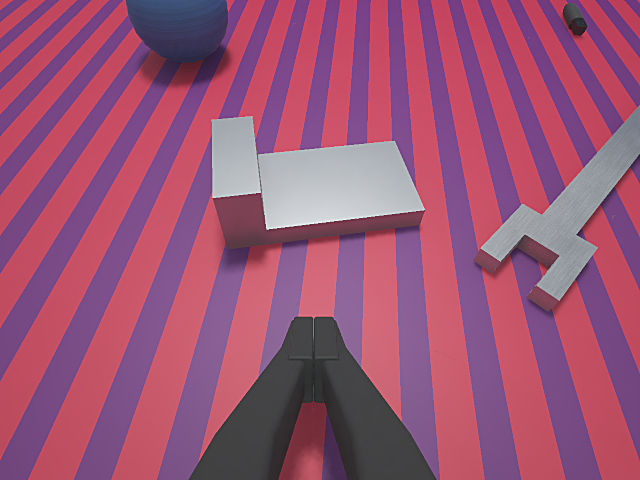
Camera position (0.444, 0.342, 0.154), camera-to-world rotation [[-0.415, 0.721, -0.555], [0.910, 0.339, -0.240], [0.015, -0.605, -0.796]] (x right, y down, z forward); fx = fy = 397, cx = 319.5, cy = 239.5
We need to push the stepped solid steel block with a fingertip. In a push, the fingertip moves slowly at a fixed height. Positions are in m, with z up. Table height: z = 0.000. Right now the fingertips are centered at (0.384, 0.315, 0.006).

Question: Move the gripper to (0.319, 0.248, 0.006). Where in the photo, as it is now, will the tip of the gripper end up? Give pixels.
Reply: (252, 178)

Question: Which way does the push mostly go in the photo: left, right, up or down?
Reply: up

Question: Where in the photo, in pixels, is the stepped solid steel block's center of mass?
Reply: (295, 185)

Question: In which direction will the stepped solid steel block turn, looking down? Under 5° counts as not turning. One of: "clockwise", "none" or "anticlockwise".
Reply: clockwise
